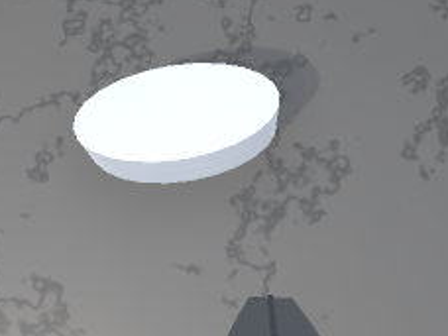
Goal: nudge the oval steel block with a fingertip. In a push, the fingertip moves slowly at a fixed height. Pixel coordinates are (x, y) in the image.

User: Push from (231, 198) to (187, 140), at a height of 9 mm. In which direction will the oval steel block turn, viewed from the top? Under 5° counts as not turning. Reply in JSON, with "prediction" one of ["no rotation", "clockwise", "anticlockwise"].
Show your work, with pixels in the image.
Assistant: In the image, it goes mostly up.
The center of mass is at (181, 125). Projected to the push's height, it's at (182, 131).
The push's line passes through the center of mass.
Pushing up, through the center of mass, slides it with almost no turn.
Answer: {"prediction": "no rotation"}
